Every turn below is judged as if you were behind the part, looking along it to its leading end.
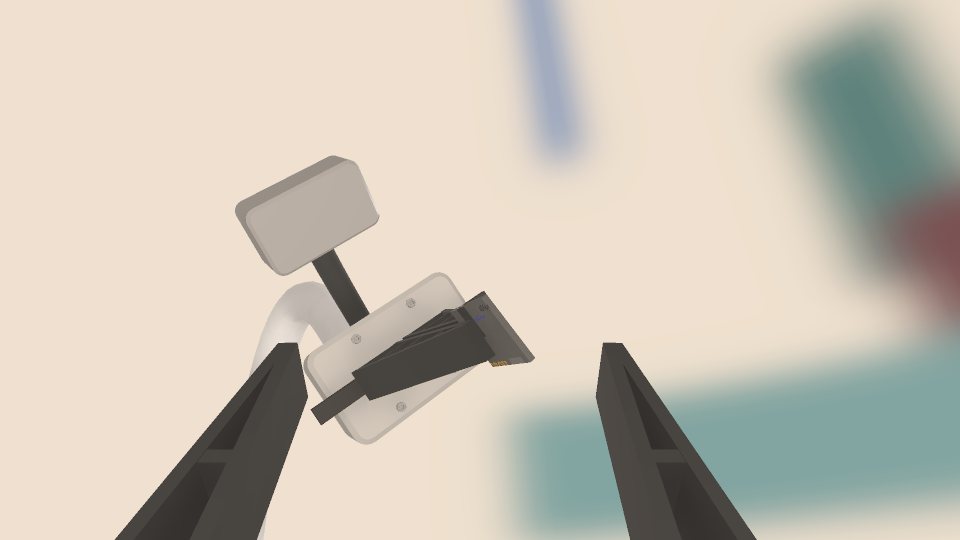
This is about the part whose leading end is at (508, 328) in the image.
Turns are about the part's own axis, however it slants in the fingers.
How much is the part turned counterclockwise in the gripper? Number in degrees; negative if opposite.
-4
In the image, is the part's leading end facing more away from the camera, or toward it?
toward
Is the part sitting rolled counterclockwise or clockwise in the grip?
clockwise
